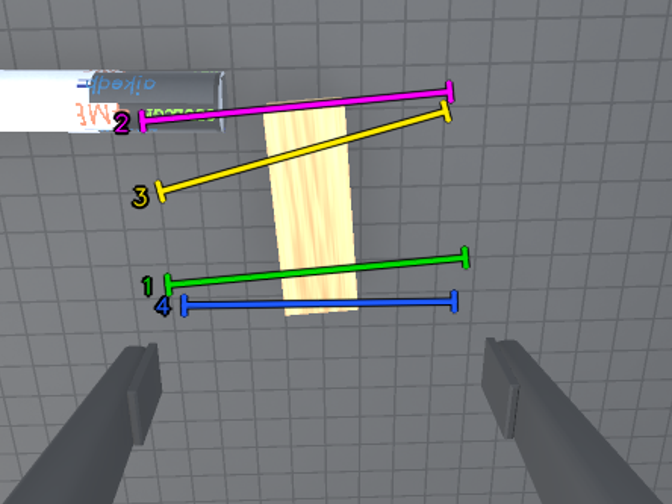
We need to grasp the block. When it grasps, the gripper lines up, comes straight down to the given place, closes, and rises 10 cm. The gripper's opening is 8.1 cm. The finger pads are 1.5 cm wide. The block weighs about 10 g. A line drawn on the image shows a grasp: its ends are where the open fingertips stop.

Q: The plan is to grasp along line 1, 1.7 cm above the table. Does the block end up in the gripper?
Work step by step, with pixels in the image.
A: Open fingertips: (168, 284) and (465, 257)
Way in: clear.
Between the pads: nothing. They close 0.3 cm short of it.
Answer: No
